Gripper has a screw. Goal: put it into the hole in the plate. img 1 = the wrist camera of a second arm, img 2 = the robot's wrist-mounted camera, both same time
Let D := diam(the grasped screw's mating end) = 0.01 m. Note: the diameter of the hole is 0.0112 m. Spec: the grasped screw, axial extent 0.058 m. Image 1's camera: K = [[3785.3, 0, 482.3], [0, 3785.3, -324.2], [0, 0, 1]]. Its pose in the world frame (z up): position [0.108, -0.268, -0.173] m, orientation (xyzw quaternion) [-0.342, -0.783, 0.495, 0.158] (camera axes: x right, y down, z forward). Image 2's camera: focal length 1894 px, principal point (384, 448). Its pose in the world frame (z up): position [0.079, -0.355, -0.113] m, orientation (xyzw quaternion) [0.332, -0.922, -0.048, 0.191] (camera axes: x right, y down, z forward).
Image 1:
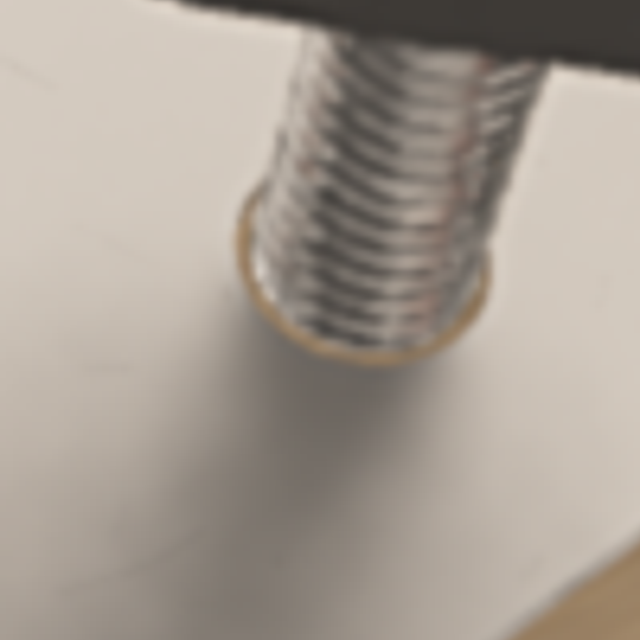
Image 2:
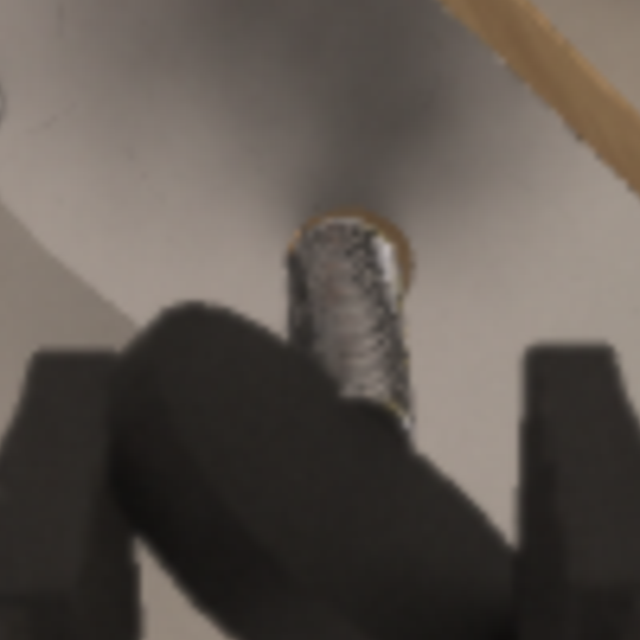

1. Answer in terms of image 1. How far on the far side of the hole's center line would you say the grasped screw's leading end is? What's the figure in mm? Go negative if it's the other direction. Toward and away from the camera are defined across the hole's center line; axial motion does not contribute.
-1
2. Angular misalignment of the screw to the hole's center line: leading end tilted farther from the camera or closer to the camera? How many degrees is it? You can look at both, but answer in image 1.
0 degrees
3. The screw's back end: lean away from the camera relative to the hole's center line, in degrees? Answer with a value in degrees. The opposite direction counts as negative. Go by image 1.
0
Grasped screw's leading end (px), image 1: (362, 261)
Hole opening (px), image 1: (364, 253)
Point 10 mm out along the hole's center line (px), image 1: (408, 108)
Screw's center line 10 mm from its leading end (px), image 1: (406, 116)
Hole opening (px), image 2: (349, 268)
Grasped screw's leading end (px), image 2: (343, 268)
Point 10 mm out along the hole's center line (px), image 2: (351, 321)
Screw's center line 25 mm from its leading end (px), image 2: (348, 413)
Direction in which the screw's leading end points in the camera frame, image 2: [-0.03, -0.51, 0.86]
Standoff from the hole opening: 0 mm
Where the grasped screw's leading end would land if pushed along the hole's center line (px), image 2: (343, 267)
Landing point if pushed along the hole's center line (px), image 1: (362, 263)
